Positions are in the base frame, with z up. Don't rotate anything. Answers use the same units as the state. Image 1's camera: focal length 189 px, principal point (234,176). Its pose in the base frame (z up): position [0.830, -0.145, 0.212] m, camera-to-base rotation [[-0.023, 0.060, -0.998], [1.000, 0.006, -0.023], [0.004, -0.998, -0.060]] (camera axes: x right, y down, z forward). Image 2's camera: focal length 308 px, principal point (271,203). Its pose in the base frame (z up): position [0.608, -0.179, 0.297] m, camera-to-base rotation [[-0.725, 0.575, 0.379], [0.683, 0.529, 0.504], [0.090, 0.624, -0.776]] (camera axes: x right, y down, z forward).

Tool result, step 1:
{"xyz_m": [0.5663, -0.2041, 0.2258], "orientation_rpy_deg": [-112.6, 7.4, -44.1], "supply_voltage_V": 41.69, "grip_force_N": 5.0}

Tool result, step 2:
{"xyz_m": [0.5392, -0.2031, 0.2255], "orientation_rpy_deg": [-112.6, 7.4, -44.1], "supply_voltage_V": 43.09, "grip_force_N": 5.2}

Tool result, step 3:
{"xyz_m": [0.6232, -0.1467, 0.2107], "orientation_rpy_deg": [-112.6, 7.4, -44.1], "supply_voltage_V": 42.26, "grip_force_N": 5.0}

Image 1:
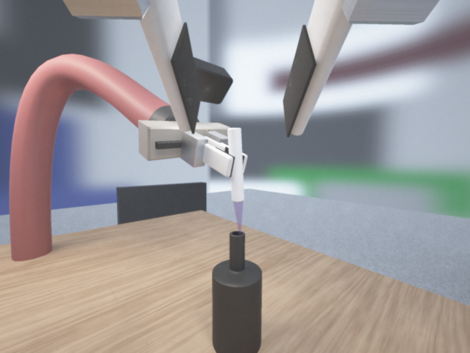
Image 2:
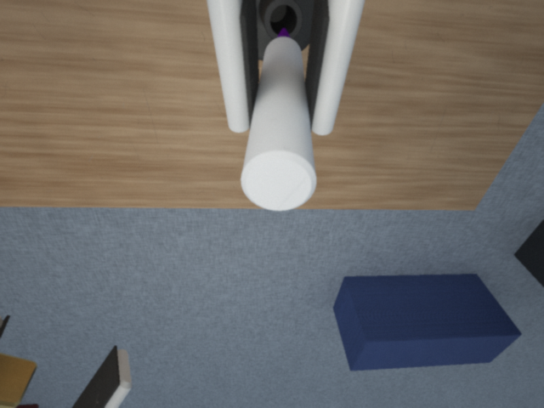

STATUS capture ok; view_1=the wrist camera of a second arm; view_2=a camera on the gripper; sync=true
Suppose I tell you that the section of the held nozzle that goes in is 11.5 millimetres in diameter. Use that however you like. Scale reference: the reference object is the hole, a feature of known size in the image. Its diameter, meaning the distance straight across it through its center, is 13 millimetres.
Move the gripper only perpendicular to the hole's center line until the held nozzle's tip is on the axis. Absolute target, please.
[0.6206, -0.1498, 0.2107]
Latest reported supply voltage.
42.26 V
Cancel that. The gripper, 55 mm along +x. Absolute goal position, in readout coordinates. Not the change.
[0.6782, -0.1467, 0.2107]
